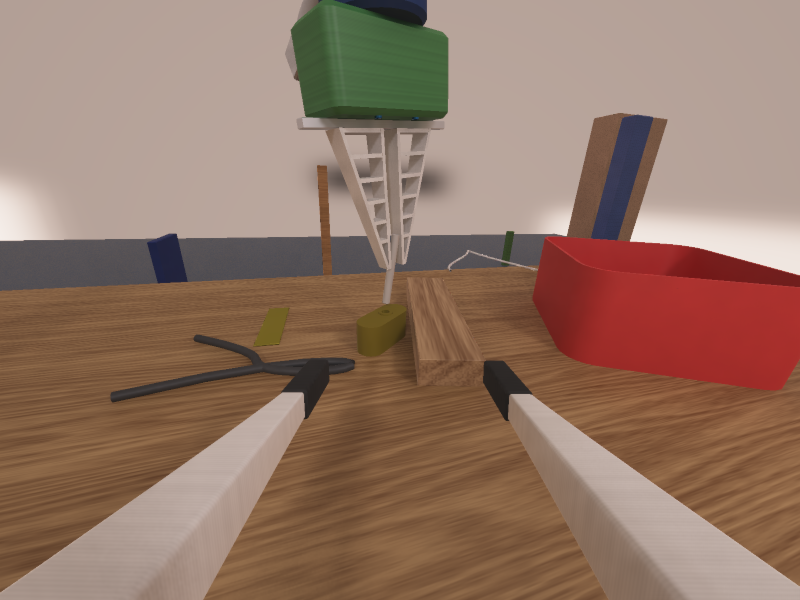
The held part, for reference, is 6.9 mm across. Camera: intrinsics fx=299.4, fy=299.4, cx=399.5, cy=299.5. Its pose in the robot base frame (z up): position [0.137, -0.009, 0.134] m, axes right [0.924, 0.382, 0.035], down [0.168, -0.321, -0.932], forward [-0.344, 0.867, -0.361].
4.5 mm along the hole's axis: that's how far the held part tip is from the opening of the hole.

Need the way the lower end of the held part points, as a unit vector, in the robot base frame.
[-0.07, -0.13, -0.99]
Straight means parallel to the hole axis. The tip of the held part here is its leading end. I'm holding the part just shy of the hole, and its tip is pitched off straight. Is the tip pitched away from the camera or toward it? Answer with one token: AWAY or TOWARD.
TOWARD
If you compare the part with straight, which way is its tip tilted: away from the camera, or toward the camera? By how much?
Toward the camera, 5 degrees
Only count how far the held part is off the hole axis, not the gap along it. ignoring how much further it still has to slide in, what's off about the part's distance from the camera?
it's too far
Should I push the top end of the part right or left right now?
Left
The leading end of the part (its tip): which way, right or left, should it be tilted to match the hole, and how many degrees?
Right, 7°
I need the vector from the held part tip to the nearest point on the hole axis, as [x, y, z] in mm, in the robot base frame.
[3.4, -7.7, 0.0]
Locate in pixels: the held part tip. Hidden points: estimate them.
(385, 303)
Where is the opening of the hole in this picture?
(385, 311)
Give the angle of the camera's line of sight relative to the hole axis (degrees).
67
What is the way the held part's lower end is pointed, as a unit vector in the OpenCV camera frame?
[-0.15, 0.95, 0.27]
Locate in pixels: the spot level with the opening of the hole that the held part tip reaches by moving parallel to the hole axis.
(385, 307)
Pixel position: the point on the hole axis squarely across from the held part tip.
(385, 306)
